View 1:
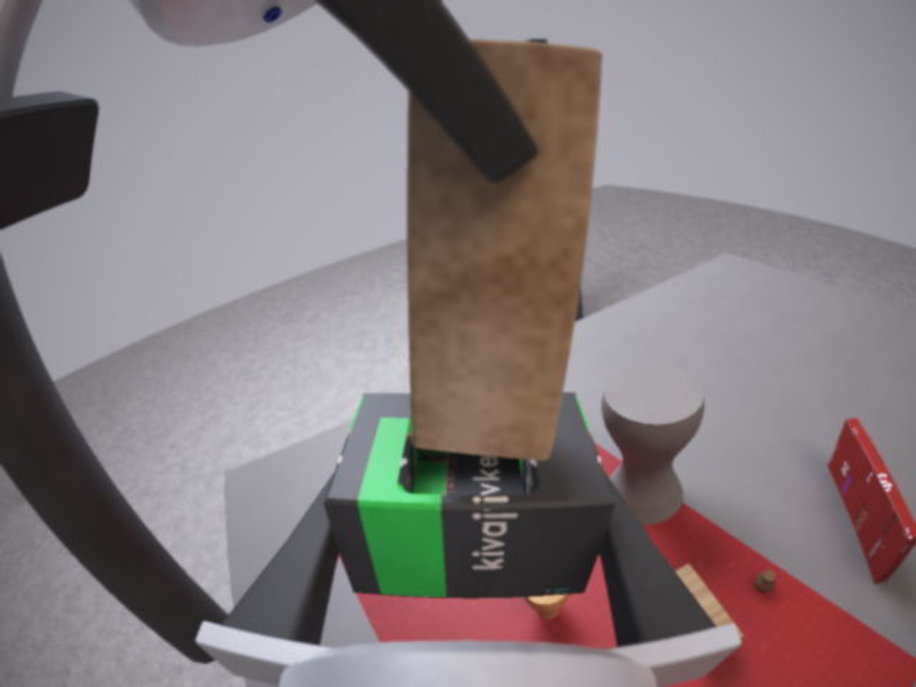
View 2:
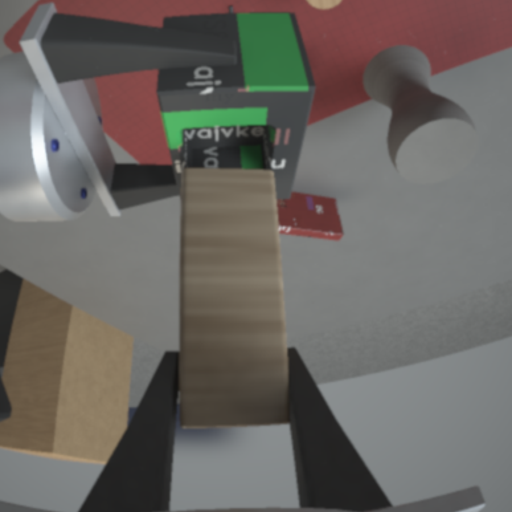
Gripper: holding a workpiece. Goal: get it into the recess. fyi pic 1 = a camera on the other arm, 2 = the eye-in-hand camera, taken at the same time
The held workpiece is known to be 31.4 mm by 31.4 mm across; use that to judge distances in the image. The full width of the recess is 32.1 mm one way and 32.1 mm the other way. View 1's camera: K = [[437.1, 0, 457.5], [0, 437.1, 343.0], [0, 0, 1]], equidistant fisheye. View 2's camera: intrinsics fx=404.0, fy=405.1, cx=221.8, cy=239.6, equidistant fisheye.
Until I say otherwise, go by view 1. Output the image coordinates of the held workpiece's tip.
[485, 414]
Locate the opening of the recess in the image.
[468, 448]
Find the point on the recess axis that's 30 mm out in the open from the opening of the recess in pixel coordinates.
[468, 348]
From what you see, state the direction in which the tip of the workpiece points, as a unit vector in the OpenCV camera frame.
[-0.03, 0.89, 0.46]
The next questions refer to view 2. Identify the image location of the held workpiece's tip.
[224, 190]
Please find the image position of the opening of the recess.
[226, 156]
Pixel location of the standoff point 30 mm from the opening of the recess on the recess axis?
[231, 228]
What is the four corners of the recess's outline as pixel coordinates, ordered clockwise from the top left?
[179, 131], [272, 126], [266, 177], [188, 181]
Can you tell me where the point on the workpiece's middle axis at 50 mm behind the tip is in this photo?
[228, 326]
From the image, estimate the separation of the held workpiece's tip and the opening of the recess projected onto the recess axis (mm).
12.3 mm
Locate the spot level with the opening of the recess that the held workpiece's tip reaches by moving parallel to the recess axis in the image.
[222, 162]
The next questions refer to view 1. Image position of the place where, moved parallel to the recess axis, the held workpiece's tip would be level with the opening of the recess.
[484, 452]
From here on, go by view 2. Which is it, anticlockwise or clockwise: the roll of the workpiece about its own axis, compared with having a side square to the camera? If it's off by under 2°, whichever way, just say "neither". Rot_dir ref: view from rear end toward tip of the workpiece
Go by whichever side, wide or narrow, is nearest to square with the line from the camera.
Clockwise
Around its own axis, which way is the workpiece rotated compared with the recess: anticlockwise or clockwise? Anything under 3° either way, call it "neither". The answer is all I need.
Clockwise
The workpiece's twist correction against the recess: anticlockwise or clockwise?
The twist correction is anticlockwise.
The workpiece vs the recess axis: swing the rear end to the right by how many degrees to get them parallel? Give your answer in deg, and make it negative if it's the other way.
+1
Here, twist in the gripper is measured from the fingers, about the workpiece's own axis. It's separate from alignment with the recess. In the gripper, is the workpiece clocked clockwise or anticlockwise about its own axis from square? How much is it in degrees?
Clockwise, 6°
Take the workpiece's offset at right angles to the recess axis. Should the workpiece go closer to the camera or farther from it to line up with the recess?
Closer
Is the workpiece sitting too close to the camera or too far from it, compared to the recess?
Too far
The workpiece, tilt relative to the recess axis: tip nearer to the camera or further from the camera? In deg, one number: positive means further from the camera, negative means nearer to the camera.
-3
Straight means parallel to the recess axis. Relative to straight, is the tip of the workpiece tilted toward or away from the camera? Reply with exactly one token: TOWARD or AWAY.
TOWARD
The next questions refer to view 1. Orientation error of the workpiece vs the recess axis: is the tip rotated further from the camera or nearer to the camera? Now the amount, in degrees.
Further, 1°
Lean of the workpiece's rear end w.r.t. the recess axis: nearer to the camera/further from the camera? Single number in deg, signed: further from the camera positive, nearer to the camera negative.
-1
